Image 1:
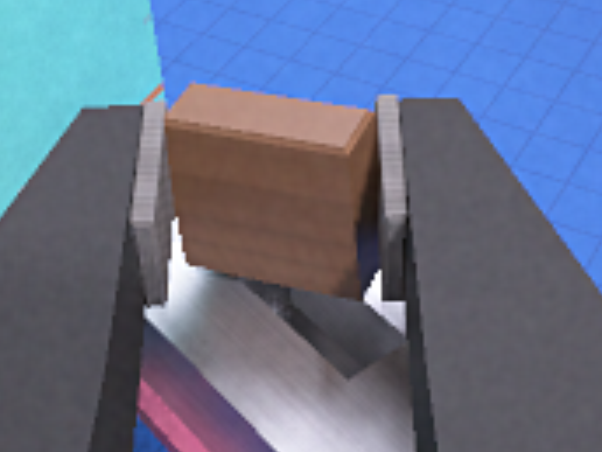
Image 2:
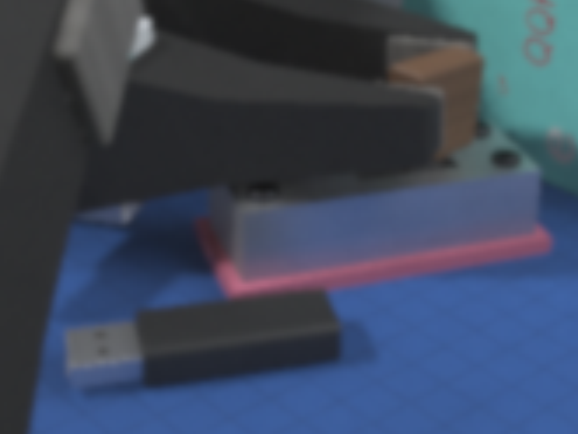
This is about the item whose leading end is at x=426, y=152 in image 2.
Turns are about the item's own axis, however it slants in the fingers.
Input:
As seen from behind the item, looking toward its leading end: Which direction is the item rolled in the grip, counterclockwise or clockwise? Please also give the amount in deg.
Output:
Clockwise, 23 degrees
